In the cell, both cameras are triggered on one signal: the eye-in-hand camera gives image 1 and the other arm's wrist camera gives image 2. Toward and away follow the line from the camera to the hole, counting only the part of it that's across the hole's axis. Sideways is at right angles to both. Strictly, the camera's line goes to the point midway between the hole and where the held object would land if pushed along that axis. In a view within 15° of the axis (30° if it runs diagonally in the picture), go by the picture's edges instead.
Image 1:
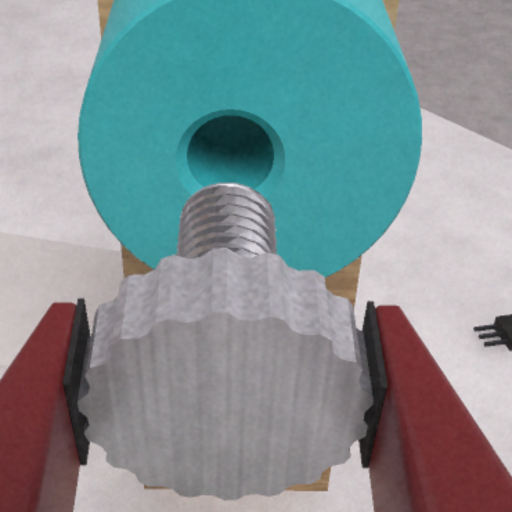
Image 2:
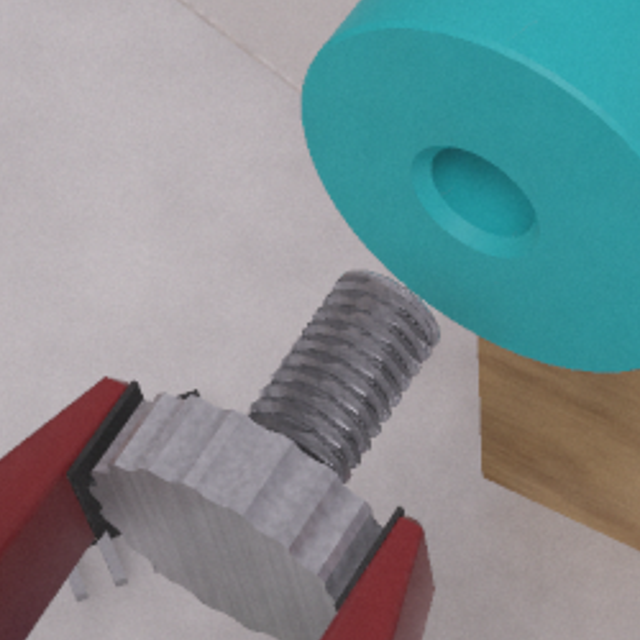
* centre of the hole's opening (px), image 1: (230, 162)
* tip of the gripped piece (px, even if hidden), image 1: (227, 220)
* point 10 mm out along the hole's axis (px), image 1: (230, 189)
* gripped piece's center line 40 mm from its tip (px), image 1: (225, 406)
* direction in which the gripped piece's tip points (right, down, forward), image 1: [0.01, -0.75, 0.66]
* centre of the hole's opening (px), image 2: (474, 202)
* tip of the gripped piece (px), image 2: (391, 307)
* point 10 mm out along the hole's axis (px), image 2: (437, 253)
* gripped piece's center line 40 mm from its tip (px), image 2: (229, 547)
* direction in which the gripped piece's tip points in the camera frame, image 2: [0.48, -0.80, 0.37]
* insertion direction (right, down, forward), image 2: [0.48, -0.75, 0.45]
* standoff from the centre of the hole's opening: 21.1 mm
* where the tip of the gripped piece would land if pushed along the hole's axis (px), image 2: (471, 198)
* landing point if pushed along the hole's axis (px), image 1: (227, 158)
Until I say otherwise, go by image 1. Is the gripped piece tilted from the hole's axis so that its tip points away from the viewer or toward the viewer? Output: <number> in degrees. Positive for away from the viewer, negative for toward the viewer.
-5
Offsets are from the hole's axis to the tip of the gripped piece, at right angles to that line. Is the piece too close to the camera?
Yes.
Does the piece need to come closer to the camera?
No.
